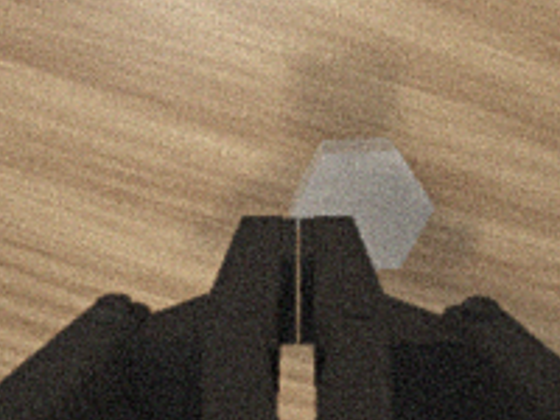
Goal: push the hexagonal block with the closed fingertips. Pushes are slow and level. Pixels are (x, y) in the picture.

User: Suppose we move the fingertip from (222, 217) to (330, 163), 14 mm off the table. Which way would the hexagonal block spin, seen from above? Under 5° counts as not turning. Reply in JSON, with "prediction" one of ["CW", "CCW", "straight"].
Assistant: {"prediction": "CW"}
